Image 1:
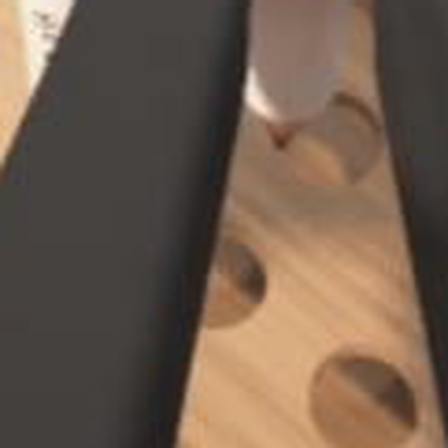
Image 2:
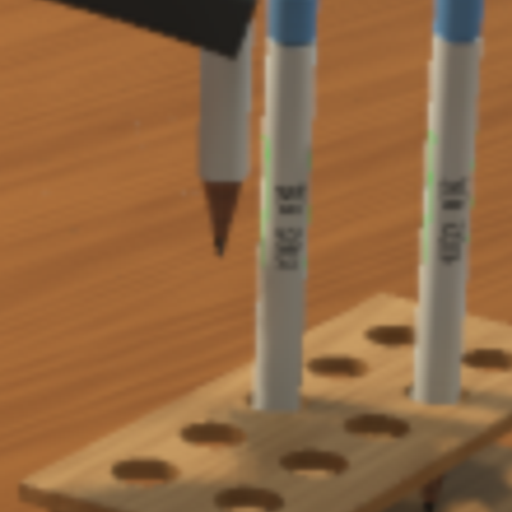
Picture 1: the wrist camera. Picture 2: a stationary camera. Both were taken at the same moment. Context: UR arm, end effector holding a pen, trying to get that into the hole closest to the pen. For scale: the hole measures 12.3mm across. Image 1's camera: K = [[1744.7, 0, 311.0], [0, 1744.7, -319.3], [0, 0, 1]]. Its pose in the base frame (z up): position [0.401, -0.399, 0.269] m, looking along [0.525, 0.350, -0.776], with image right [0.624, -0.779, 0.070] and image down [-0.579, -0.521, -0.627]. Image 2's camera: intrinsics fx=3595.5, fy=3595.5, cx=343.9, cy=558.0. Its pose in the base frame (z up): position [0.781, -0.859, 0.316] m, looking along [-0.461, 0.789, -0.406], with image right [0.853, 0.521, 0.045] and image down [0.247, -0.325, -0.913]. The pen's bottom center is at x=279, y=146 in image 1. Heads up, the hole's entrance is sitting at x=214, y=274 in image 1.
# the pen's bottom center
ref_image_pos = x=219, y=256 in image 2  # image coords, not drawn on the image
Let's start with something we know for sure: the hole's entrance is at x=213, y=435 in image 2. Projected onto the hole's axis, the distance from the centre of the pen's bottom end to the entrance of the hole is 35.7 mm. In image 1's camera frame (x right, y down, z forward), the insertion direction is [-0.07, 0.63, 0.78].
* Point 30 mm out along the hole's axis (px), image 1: x=223, y=165
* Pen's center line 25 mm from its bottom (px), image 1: x=295, y=24
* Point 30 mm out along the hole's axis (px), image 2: x=218, y=276
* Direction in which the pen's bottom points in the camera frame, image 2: [-0.05, 0.91, 0.41]
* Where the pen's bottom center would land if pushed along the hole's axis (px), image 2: x=213, y=446
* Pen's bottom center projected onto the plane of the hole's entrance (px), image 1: x=261, y=279
